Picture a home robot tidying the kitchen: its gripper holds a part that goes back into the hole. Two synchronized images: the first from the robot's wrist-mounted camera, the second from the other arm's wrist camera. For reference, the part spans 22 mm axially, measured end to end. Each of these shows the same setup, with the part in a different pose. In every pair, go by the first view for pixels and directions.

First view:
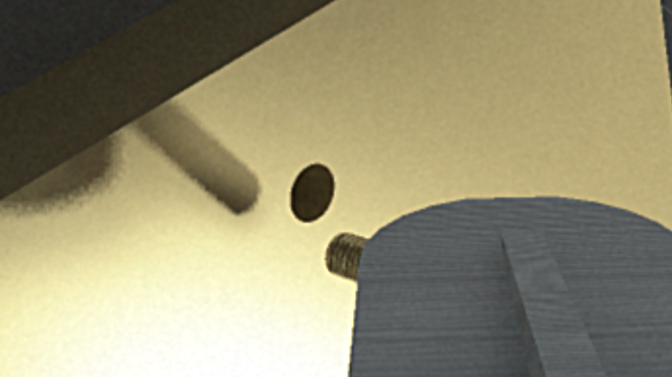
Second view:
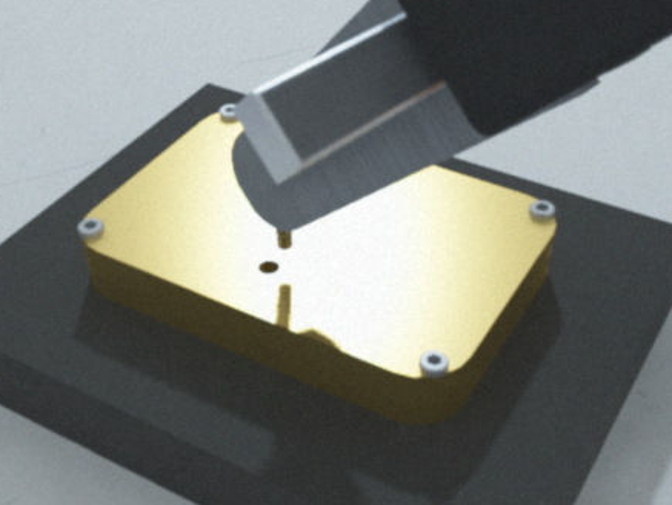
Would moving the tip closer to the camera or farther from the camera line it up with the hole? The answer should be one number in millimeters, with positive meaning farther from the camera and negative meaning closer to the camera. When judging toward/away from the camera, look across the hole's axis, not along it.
0.5
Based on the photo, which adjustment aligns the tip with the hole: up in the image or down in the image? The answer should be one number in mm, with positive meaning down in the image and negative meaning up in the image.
-4.1
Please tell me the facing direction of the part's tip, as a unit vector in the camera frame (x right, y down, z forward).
[-0.67, -0.19, 0.72]
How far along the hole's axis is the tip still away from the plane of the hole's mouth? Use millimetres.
6.1 mm

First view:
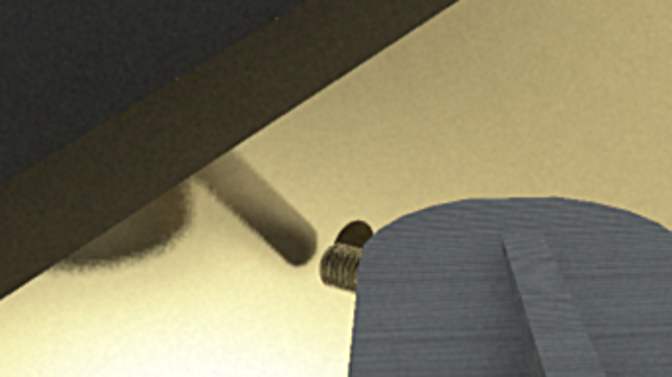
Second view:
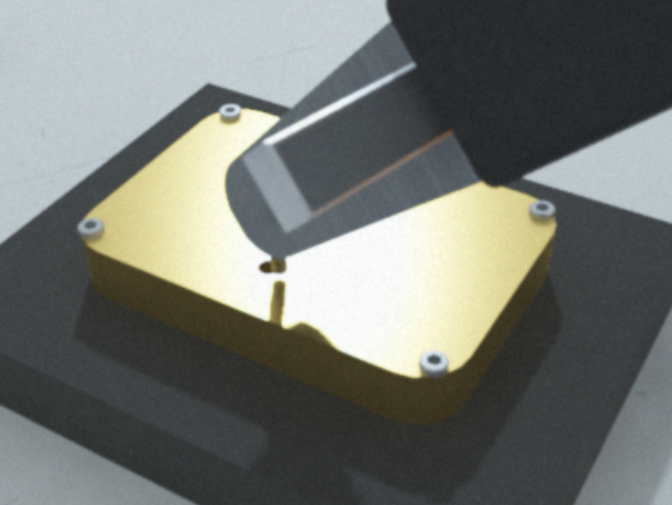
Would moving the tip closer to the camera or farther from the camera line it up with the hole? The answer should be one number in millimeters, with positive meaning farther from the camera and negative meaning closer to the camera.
4.0
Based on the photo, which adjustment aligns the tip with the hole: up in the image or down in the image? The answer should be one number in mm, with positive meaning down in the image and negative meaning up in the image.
-1.8
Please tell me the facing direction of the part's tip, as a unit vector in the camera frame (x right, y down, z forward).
[-0.71, -0.14, 0.69]
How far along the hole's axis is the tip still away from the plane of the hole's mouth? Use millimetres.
2.0 mm

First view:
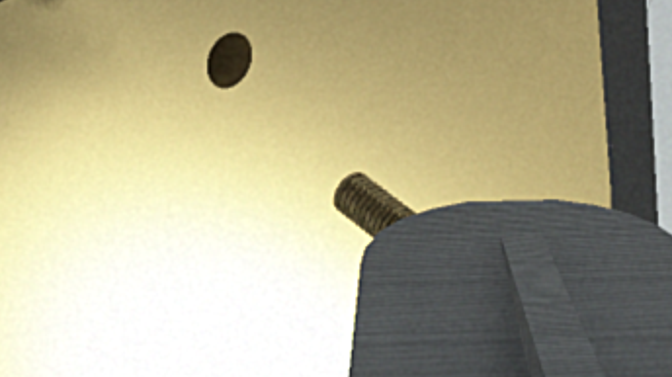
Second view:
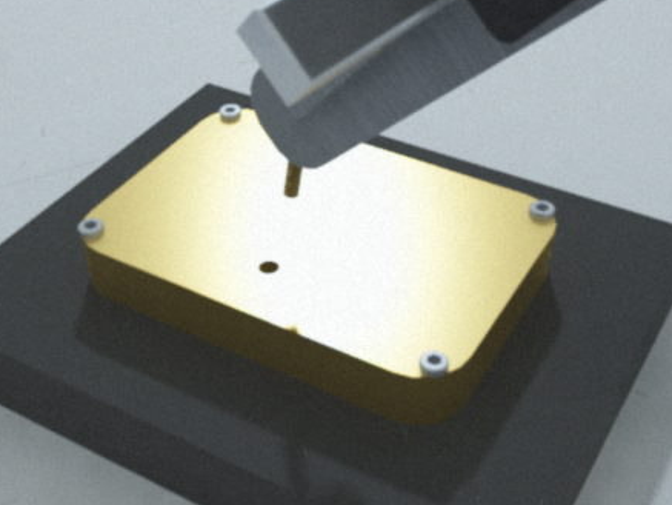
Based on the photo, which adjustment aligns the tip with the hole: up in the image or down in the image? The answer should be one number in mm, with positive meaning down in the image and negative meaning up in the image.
-6.3
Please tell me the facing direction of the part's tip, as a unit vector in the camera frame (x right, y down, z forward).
[-0.62, -0.47, 0.64]
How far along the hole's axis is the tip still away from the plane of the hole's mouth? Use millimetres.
19.1 mm

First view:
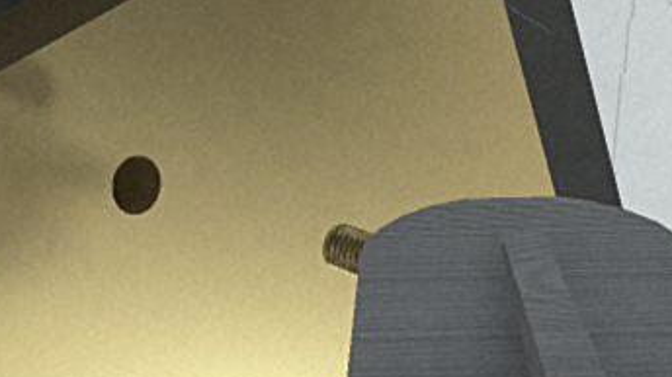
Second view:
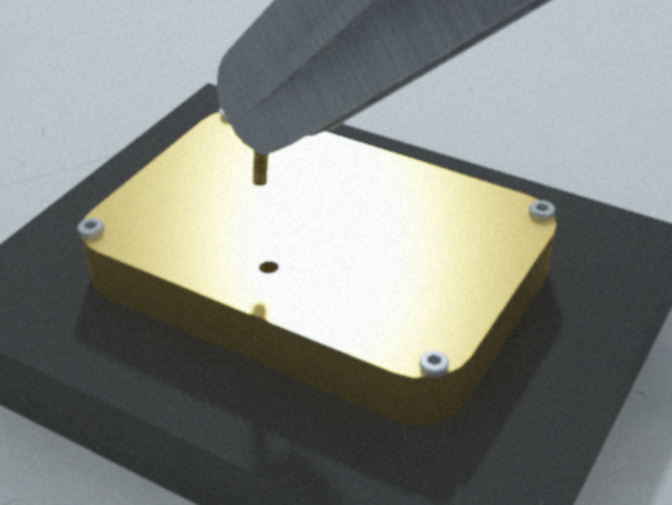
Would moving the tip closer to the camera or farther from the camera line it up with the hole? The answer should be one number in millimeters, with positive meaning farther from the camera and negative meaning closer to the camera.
-8.6
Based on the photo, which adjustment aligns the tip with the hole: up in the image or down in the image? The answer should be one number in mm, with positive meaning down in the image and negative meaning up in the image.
-1.6
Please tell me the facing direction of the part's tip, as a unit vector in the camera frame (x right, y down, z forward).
[-0.68, -0.23, 0.69]
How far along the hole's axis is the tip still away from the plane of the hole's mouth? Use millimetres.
18.1 mm

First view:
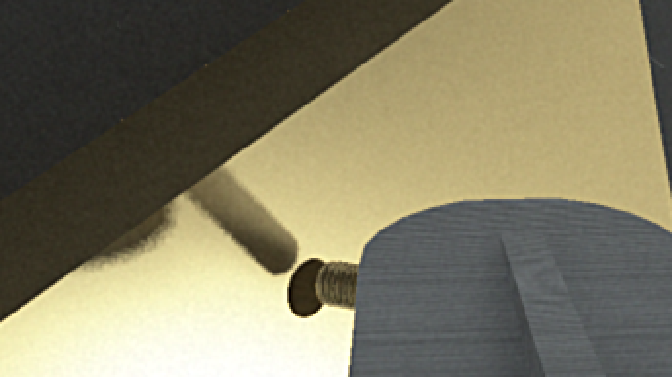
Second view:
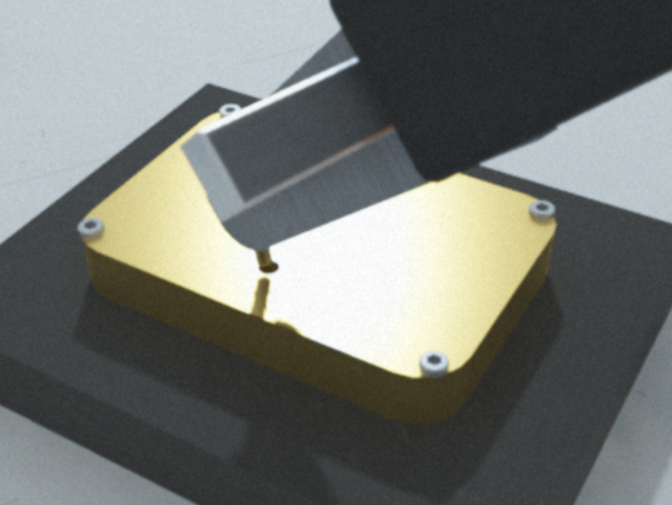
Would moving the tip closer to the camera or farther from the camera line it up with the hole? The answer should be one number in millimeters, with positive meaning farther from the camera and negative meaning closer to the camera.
0.9
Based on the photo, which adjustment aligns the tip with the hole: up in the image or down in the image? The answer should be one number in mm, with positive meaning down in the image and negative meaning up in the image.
1.0
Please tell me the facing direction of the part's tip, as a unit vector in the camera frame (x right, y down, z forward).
[-0.73, -0.07, 0.68]
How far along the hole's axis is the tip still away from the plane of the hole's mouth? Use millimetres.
2.9 mm
